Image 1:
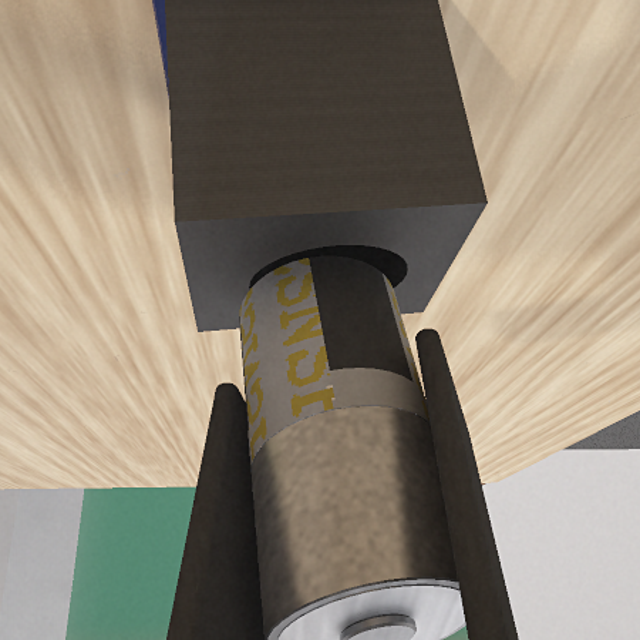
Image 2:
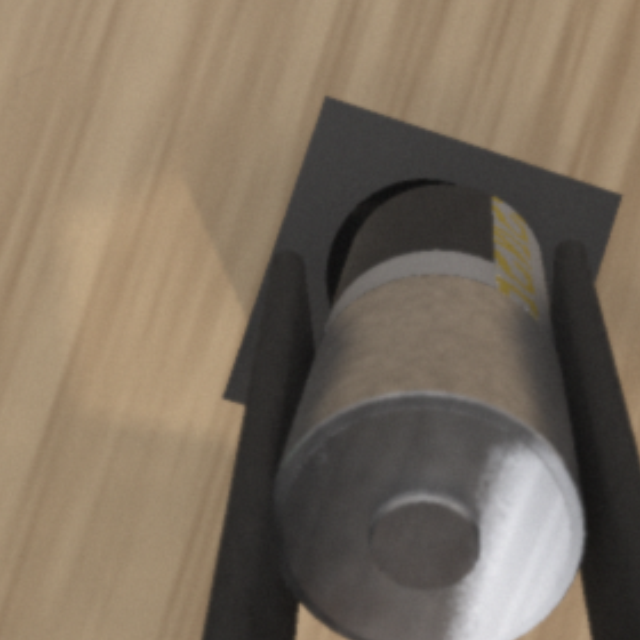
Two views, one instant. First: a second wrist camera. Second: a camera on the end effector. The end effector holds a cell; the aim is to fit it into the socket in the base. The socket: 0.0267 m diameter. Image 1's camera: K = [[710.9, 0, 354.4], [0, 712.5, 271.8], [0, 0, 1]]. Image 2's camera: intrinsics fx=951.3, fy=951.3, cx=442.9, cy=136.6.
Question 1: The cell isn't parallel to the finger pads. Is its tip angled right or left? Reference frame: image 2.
right
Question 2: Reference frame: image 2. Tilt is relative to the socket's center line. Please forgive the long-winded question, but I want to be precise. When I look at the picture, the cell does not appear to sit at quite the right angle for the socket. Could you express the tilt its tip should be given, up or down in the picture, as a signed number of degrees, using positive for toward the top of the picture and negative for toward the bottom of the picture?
-20°
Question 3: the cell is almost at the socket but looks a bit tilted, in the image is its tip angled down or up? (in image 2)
its tip is angled up.
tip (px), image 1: (318, 311)
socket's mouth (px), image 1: (329, 281)
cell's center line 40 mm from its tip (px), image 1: (361, 545)
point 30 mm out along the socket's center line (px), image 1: (354, 463)
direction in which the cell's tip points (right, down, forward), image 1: [-0.17, -0.70, 0.69]
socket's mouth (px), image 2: (423, 276)
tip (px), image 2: (445, 276)
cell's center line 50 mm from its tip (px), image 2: (425, 535)
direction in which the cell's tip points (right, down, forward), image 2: [0.03, -0.28, 0.96]
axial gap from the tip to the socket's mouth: 4.8 mm
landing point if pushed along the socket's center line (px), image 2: (442, 273)
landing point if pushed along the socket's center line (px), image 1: (314, 284)
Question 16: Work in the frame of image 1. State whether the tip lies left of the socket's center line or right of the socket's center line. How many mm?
left, 2.5 mm
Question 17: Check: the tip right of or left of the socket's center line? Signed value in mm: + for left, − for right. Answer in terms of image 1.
2.5
